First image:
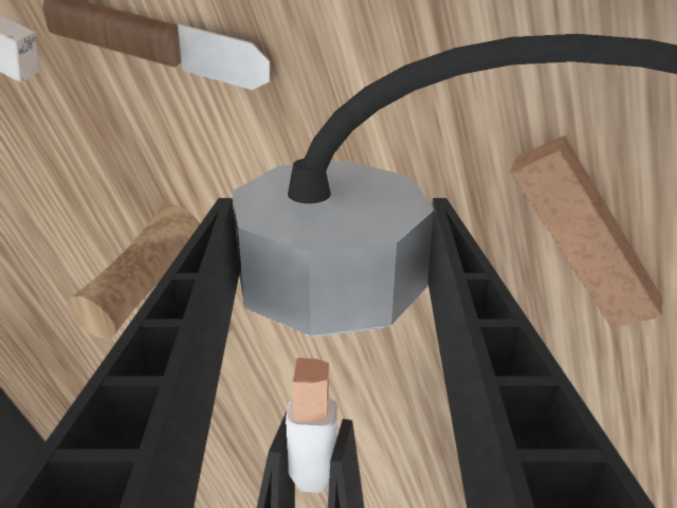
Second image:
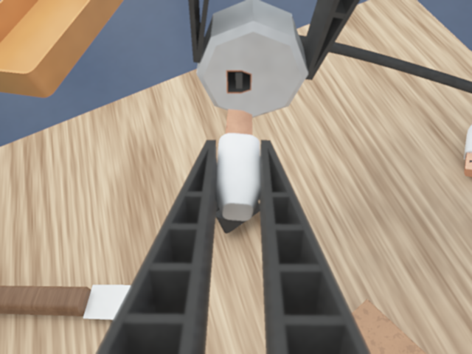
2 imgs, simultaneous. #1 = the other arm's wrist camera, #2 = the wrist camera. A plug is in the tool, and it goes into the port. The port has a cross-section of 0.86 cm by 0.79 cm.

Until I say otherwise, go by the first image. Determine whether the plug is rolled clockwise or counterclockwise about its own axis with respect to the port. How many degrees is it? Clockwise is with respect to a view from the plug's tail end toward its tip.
6° clockwise
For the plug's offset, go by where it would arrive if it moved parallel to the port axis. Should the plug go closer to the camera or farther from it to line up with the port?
Farther
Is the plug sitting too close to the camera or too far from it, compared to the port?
Too close
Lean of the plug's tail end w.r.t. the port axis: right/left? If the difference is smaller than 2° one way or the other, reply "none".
none
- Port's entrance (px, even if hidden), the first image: [310, 278]
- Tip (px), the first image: [311, 369]
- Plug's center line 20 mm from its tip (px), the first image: [312, 435]
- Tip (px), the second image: [239, 120]
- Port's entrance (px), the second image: [239, 82]
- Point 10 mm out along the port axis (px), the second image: [238, 99]
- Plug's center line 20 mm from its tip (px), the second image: [238, 166]
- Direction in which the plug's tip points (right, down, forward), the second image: [0.01, -0.71, 0.70]
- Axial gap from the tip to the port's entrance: 23 mm
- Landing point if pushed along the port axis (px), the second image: [239, 78]
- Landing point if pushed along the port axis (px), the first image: [310, 282]
